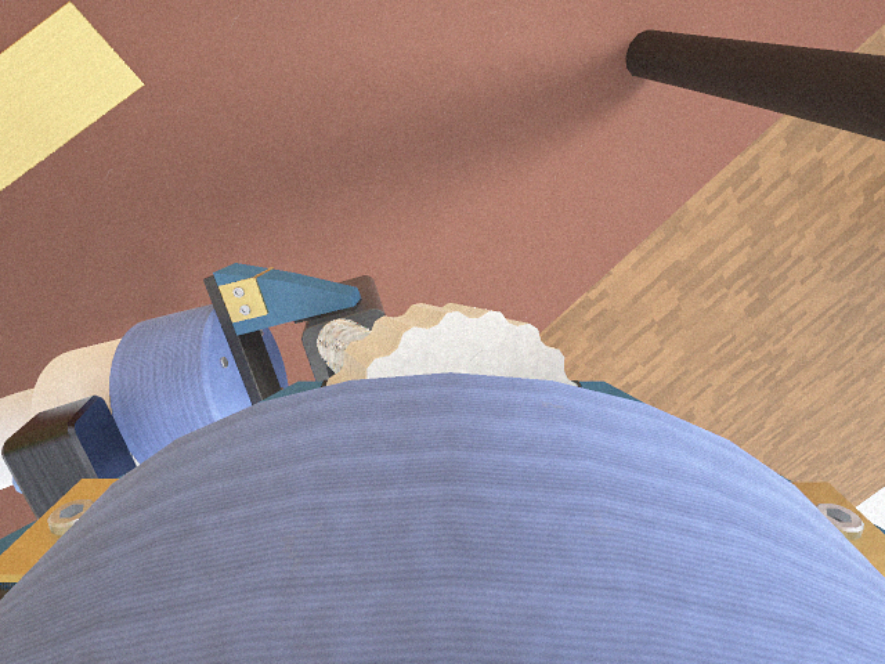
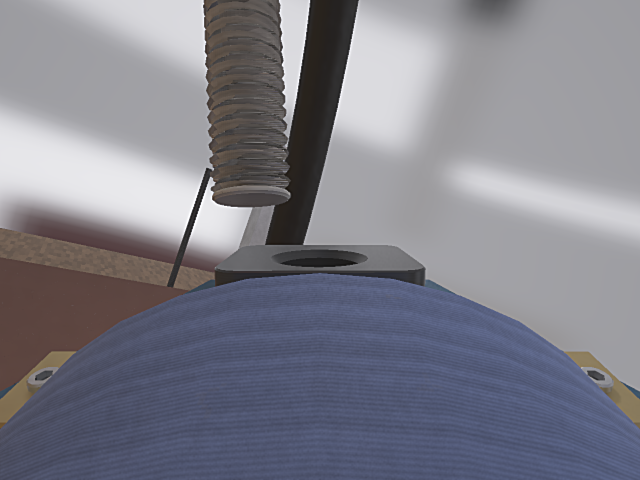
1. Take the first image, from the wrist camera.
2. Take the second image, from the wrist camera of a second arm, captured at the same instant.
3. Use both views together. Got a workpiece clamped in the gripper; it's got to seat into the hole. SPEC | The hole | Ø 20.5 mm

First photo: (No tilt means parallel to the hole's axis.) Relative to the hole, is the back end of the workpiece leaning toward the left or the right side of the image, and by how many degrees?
Toward the right side, 11 degrees
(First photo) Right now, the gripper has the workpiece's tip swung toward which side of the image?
Left
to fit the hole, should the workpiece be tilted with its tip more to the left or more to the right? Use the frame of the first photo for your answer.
right
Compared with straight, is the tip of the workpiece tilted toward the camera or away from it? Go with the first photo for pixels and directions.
The tip is tilted 7° away from the camera.
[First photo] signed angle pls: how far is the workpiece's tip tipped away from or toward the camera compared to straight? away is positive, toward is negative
+7°
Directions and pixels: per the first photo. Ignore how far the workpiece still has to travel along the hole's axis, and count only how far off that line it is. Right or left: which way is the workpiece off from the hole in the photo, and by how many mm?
Left, 3.9 mm
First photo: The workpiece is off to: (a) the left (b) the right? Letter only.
a
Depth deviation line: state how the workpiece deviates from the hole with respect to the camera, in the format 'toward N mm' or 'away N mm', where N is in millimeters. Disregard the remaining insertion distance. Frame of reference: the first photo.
toward 16.3 mm
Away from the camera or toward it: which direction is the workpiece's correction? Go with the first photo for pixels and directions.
Away from the camera.
